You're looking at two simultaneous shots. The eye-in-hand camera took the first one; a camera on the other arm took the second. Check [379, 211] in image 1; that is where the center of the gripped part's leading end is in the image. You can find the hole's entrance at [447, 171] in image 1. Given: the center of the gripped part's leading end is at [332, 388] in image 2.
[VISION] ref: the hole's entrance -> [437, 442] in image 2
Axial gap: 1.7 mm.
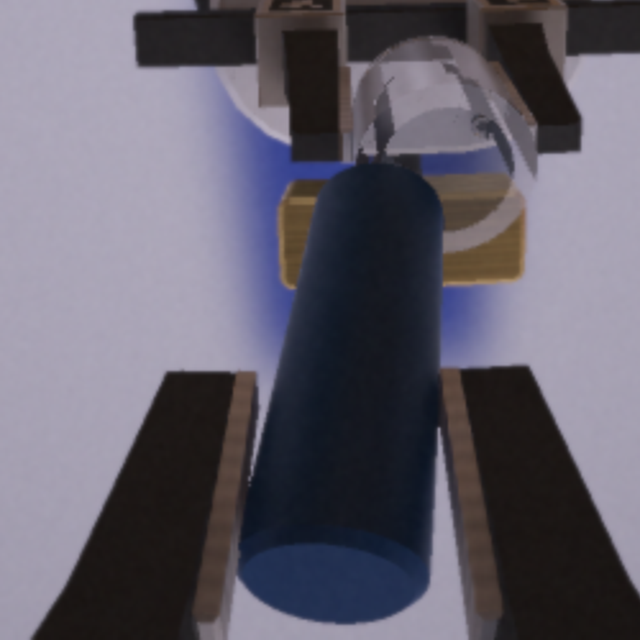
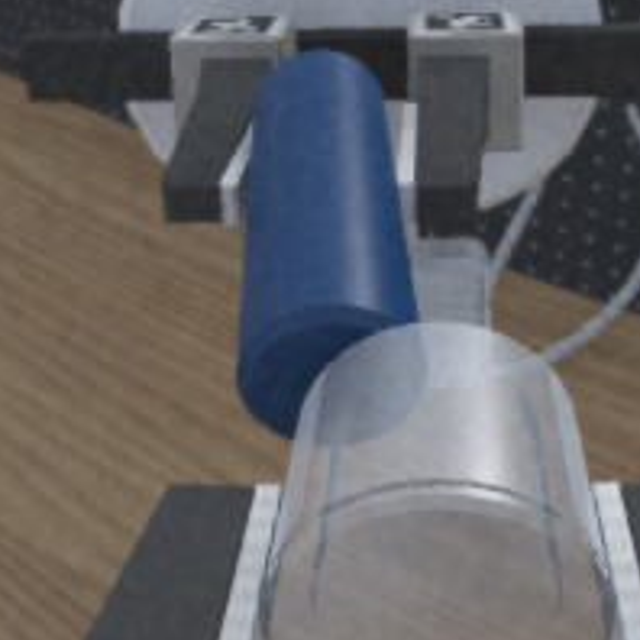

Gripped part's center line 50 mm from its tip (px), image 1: [334, 546]
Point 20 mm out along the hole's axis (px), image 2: [436, 334]
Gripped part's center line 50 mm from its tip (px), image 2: [319, 120]
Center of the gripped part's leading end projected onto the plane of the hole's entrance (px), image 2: [330, 398]
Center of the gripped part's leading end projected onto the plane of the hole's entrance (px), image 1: [378, 205]

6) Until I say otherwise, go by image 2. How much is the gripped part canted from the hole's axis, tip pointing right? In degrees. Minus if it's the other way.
+7

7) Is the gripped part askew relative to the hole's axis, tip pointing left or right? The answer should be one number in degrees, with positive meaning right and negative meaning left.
+7

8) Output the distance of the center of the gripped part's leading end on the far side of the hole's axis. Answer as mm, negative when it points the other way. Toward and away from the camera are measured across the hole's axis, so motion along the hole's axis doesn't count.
-3.8

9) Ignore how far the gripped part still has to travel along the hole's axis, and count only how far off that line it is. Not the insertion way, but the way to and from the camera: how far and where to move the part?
3.8 mm farther from the camera

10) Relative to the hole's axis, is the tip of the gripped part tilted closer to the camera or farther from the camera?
Farther

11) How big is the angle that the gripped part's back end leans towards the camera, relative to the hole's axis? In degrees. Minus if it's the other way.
+10

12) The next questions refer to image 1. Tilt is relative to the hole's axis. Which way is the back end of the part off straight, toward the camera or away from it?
Away from the camera, by 9°.

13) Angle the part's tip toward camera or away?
away
